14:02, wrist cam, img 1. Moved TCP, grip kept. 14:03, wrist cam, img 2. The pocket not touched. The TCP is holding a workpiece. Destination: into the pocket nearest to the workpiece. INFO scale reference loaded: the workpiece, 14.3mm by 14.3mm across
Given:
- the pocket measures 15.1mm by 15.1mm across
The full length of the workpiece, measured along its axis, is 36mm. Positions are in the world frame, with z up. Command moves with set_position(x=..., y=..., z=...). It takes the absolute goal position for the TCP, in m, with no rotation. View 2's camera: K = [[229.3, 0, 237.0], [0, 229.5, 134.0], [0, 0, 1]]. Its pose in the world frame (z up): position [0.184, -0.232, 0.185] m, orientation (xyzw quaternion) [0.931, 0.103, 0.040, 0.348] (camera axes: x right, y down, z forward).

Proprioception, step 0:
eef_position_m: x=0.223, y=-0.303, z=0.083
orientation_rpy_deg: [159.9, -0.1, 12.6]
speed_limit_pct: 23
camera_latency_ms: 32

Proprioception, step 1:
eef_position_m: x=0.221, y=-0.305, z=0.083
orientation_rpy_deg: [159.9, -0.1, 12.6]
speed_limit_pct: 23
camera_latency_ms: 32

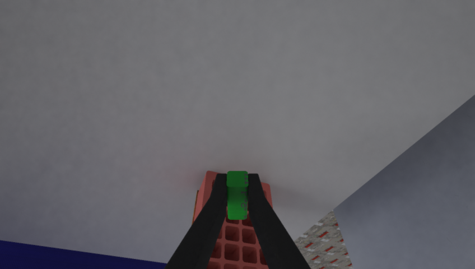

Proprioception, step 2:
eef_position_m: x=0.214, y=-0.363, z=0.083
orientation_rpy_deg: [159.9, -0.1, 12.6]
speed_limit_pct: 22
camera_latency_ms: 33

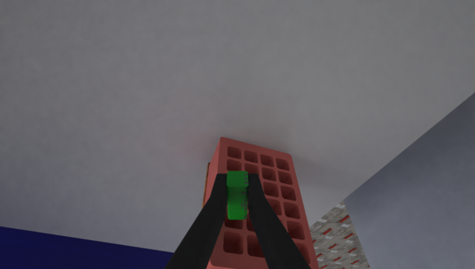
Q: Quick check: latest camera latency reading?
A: 33 ms

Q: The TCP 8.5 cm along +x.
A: set_position(x=0.299, y=-0.363, z=0.083)

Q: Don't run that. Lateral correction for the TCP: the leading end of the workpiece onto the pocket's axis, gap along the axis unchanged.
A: set_position(x=0.214, y=-0.363, z=0.085)

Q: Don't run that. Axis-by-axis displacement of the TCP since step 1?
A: x=-0.007, y=-0.058, z=0.000
